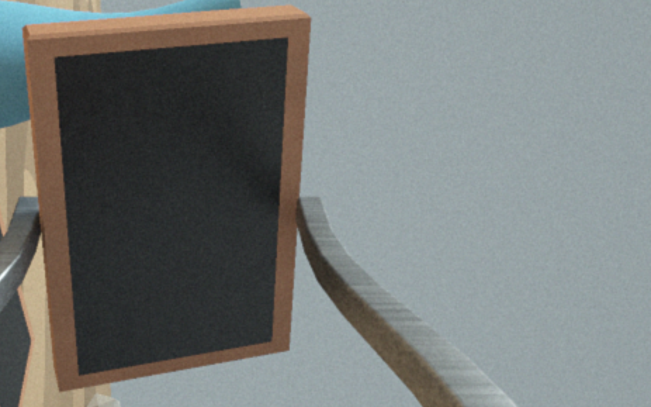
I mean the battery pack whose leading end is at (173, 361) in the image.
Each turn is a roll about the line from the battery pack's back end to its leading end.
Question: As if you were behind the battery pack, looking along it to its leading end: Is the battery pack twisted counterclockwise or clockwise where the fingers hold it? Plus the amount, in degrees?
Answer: Counterclockwise, 15 degrees
